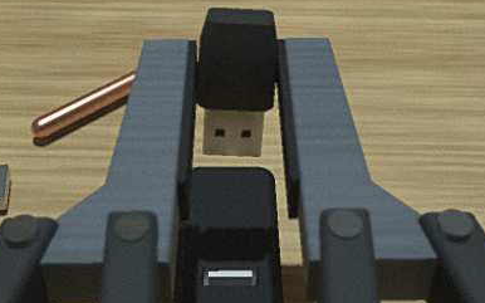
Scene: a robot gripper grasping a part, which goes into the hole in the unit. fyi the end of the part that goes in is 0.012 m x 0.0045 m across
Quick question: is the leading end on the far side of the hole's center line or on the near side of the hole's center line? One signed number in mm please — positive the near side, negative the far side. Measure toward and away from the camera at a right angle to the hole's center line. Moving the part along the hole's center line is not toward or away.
-8.7
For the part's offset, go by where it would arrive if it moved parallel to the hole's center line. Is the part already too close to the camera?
No
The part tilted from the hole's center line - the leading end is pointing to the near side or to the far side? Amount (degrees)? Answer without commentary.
near side, 9°
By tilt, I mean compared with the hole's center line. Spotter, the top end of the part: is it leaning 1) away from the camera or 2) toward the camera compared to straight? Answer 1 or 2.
1
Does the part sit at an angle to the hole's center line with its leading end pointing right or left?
left
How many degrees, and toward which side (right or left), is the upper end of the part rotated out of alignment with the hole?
3° to the right
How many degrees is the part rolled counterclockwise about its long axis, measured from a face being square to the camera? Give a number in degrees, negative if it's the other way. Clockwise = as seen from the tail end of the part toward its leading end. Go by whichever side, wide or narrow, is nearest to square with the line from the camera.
3
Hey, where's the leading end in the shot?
(231,149)
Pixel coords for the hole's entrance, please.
(230,275)
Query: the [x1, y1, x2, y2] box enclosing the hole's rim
[201, 265, 258, 285]
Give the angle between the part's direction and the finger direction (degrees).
98°
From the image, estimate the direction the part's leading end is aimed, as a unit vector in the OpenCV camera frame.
[-0.06, 0.91, 0.40]
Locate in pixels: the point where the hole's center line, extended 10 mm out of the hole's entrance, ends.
(230,246)
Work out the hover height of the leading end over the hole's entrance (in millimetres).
29.6 mm
